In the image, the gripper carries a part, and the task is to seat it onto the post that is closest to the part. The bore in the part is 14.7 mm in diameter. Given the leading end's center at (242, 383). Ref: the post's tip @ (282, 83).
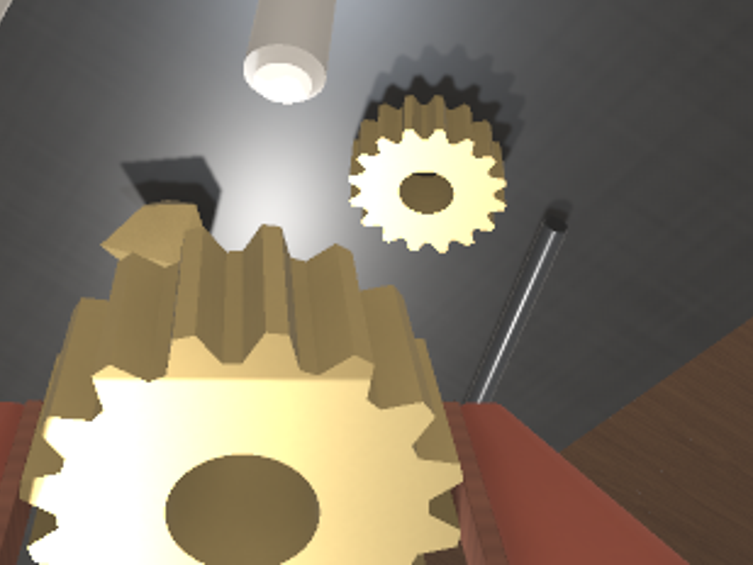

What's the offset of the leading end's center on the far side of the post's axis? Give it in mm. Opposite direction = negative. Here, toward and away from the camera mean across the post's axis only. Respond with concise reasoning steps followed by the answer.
Leading end at (242, 383), post at (282, 83)
Gap along the axis ≈ 48.1 mm
Pushed straight on, it lands at (294, 72)
Its miss has a component of 13.2 px to the near side
Scale that way ≈ 4.32 px/mm
Offset = 13.2 / 4.32 = 3.1 mm
Answer: -3.1
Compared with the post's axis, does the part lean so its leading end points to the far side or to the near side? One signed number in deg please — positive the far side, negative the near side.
24
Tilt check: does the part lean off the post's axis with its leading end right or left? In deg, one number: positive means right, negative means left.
-7
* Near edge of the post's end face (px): (286, 63)
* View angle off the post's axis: 48°
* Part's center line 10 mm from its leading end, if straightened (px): (226, 480)
